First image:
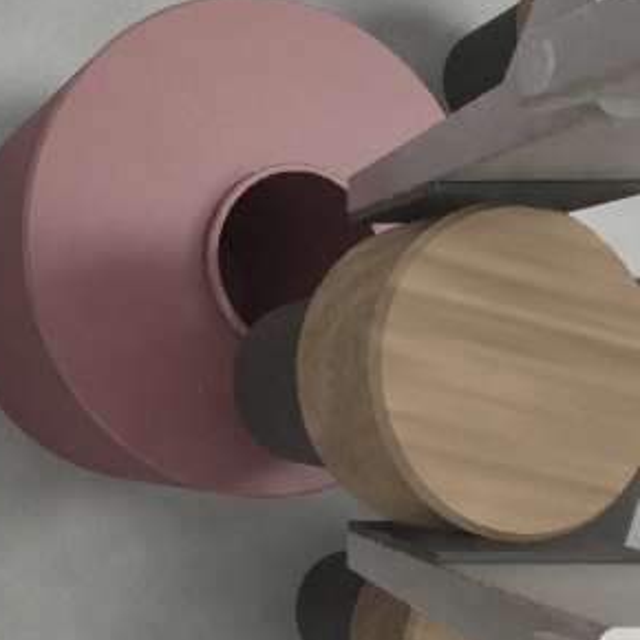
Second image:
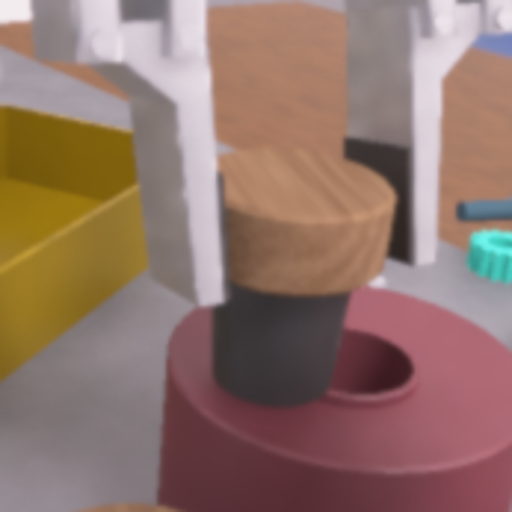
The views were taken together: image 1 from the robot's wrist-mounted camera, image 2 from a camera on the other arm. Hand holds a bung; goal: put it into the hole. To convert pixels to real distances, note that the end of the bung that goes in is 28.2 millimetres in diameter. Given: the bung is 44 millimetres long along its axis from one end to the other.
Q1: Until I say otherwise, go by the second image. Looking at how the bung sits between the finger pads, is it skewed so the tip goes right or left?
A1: left

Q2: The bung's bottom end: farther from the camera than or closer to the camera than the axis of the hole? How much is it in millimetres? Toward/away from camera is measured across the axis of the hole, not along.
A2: closer, 11 mm

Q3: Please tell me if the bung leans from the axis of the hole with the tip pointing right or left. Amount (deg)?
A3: 0 degrees

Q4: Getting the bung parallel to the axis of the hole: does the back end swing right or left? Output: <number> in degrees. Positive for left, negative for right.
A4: 0

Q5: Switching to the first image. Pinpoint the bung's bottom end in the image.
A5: (305, 382)

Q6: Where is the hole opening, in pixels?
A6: (300, 259)

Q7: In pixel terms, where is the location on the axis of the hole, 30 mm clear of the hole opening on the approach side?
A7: (432, 224)

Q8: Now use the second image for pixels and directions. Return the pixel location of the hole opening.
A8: (348, 359)

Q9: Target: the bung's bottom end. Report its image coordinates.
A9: (271, 374)

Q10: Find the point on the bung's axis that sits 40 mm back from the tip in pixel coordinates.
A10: (292, 197)

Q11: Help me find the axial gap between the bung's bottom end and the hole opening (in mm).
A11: 0 mm

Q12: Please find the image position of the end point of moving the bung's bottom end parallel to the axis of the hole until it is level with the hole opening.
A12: (271, 374)

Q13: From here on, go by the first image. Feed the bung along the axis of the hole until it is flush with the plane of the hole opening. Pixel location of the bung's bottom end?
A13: (304, 382)
